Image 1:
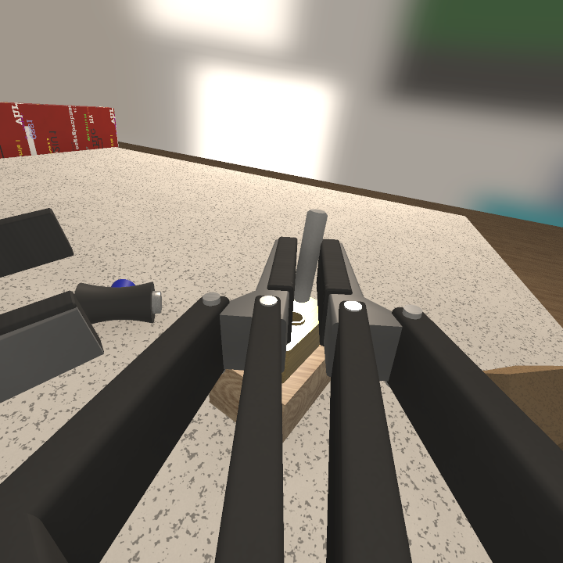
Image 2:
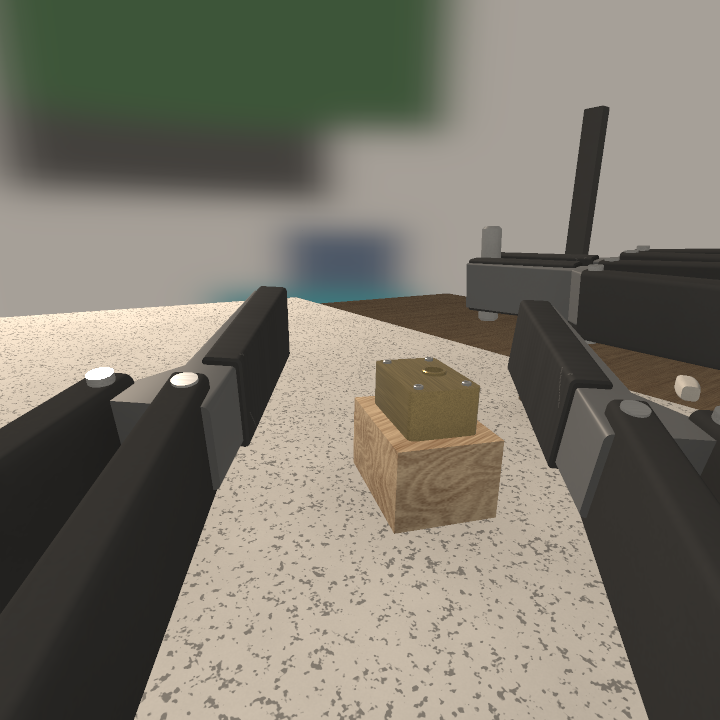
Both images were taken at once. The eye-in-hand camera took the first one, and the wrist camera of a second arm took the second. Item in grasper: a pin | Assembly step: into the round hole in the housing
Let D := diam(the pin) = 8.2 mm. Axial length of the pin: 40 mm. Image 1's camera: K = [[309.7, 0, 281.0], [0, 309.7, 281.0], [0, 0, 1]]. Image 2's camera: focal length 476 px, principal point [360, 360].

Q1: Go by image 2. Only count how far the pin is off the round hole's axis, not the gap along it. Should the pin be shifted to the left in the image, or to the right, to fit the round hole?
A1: It should be shifted to the left.

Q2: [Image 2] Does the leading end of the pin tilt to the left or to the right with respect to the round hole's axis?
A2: Right

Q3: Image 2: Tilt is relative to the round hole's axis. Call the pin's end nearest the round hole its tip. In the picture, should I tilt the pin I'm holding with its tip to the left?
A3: Yes

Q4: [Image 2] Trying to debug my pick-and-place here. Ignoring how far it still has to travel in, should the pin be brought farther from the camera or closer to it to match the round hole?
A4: Farther

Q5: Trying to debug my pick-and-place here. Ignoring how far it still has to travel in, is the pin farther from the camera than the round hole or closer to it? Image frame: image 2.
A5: Closer

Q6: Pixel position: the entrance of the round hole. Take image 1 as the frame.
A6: [294, 316]

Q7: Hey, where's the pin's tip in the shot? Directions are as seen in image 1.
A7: [300, 299]

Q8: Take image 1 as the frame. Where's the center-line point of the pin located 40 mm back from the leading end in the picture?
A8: [317, 211]

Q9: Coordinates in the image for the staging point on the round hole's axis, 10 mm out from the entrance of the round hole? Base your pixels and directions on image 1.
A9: [297, 302]

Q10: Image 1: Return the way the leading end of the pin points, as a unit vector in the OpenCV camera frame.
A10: [-0.15, 0.89, 0.44]

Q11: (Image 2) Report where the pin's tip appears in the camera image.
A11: [487, 320]

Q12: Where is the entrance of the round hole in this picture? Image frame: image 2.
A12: [434, 369]

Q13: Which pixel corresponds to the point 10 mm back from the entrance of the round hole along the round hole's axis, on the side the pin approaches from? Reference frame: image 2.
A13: [435, 350]

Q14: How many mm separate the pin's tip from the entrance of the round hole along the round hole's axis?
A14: 29.1 mm

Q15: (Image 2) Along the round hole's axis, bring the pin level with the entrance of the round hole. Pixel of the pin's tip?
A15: [482, 382]

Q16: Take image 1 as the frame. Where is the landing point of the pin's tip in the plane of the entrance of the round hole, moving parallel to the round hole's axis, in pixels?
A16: [290, 348]
